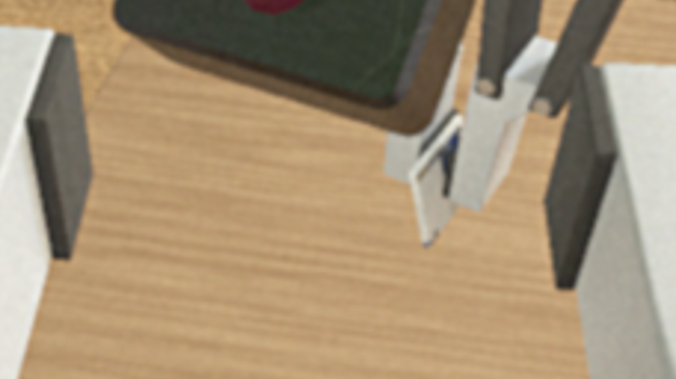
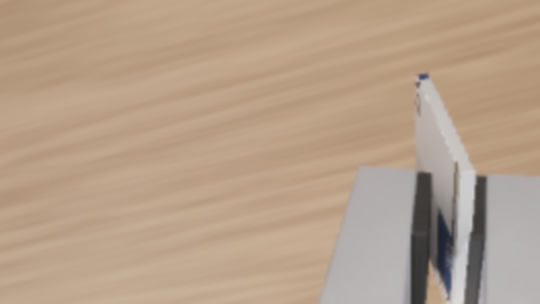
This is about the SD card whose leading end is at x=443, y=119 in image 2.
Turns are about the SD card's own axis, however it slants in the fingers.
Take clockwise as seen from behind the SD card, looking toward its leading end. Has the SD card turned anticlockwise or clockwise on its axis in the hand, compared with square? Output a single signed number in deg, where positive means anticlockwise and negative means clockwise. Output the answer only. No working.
-19
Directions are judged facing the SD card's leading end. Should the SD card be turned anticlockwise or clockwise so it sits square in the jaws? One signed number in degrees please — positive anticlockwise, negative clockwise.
-19
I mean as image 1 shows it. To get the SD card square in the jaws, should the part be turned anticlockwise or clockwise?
Clockwise
